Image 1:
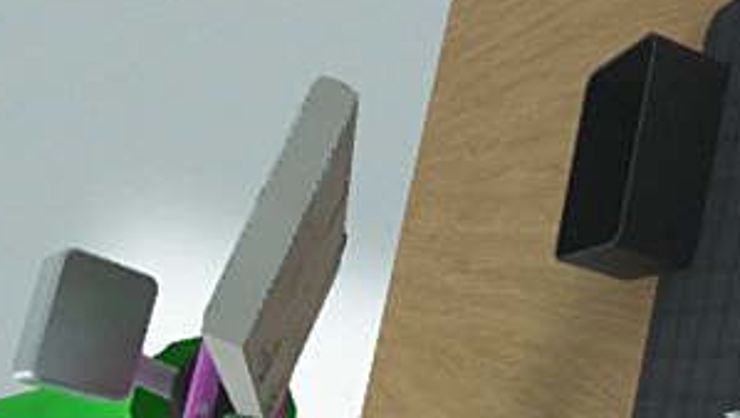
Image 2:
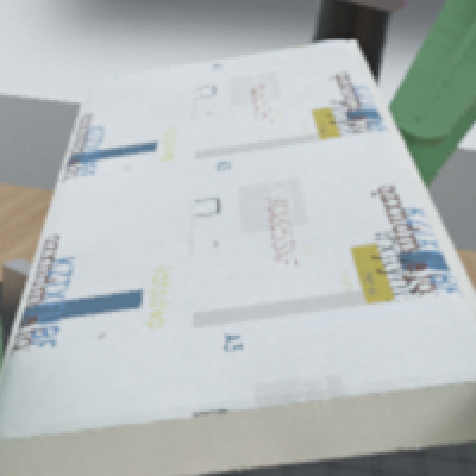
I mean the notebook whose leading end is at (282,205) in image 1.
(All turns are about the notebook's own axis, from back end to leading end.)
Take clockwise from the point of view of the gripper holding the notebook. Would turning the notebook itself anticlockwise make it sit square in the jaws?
no
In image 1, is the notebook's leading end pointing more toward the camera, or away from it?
toward
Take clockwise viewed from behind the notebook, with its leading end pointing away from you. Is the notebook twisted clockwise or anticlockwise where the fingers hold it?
anticlockwise
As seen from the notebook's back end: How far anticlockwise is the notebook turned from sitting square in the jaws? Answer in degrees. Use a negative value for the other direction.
+10
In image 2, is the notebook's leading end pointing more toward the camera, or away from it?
away
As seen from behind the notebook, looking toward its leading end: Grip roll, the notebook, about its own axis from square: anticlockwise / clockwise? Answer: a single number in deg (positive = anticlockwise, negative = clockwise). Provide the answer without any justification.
+10
